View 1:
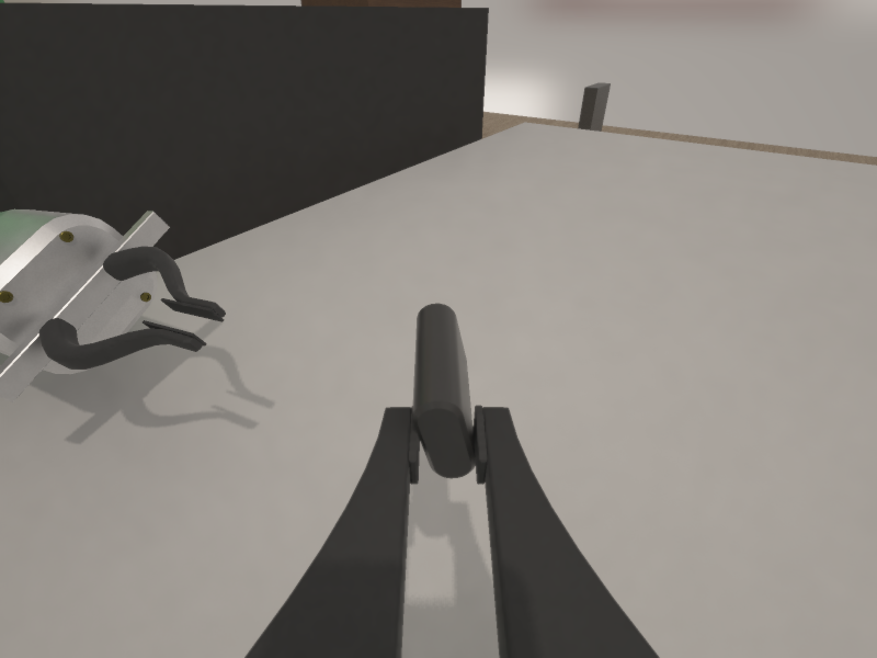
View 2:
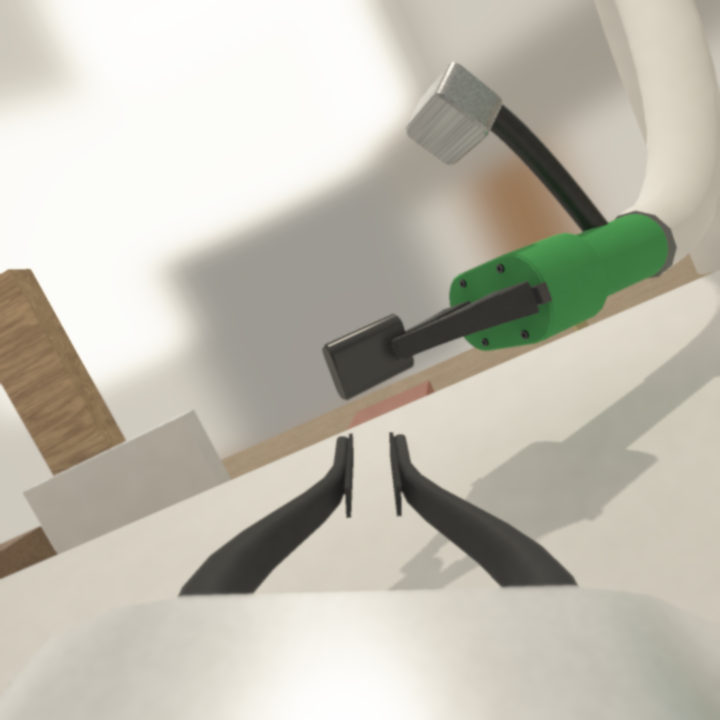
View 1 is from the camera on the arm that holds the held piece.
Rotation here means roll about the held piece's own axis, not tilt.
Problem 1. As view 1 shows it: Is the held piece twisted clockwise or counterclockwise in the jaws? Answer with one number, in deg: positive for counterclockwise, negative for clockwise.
12
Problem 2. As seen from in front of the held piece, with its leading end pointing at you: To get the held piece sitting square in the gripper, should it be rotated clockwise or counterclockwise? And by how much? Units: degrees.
counterclockwise, 12°
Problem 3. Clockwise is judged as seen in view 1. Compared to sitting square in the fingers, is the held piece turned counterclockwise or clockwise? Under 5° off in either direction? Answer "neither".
counterclockwise
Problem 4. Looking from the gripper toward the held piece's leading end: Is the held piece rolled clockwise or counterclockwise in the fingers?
counterclockwise
